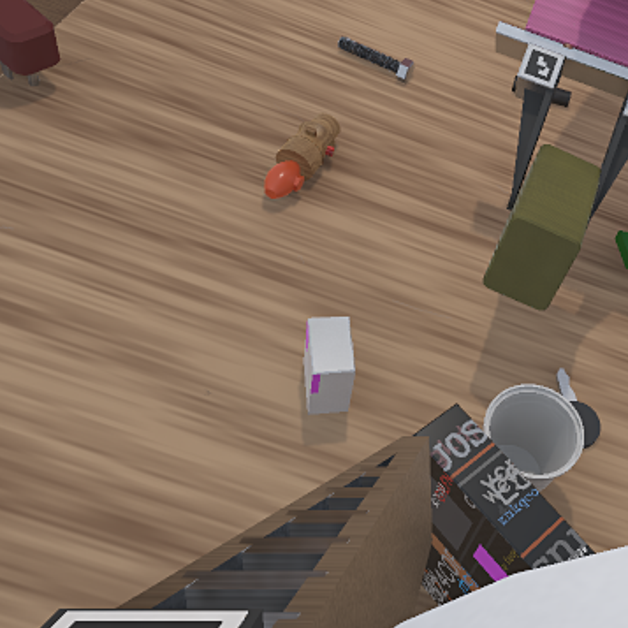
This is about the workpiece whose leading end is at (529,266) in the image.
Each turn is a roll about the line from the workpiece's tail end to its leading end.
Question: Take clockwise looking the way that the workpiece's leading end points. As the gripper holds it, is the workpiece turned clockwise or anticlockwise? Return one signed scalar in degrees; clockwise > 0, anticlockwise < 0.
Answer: -6
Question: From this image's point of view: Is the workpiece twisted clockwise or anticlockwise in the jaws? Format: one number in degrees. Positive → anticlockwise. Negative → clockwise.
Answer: -6
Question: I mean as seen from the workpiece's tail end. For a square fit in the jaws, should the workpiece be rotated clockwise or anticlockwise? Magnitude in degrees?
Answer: clockwise, 6 deg
